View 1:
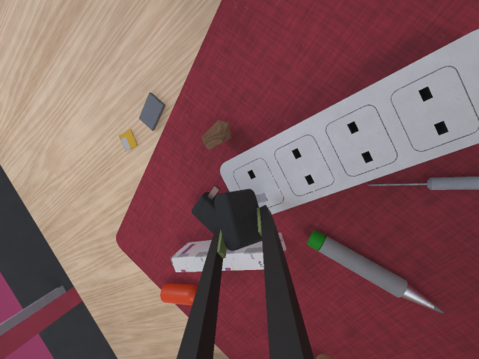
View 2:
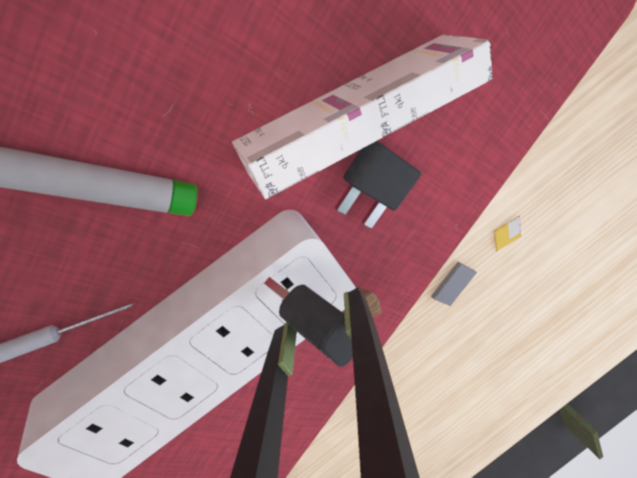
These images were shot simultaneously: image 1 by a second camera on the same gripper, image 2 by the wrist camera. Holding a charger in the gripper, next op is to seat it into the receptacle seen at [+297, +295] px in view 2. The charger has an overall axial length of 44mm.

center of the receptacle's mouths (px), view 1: (257, 186)
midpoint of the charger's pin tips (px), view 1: (268, 210)
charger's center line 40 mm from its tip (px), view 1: (229, 221)
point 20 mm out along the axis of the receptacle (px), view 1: (248, 194)
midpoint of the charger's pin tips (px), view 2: (277, 291)
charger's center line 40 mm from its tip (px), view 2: (339, 339)
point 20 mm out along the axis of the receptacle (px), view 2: (311, 318)
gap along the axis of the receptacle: 0.0111 m
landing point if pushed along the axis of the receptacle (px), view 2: (270, 278)
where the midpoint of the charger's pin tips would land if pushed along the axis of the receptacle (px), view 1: (273, 205)
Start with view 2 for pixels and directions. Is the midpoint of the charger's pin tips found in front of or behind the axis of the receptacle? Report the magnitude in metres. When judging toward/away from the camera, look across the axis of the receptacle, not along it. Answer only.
in front, 0.0188 m
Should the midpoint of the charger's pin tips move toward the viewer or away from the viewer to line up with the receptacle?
away
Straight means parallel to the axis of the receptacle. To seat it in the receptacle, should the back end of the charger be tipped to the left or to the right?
left
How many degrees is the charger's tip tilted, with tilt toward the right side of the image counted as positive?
-21°
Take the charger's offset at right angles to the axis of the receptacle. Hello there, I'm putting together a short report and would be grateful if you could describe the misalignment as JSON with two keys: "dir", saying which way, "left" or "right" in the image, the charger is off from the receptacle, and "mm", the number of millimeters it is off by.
{"dir": "left", "mm": 8.2}
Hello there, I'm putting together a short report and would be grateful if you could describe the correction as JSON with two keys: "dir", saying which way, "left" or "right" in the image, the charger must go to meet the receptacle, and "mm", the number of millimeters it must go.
{"dir": "right", "mm": 8.2}
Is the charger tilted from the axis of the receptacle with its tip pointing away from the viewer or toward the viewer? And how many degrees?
toward, 16°
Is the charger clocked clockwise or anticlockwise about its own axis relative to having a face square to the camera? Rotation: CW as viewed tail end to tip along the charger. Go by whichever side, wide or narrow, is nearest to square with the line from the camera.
clockwise
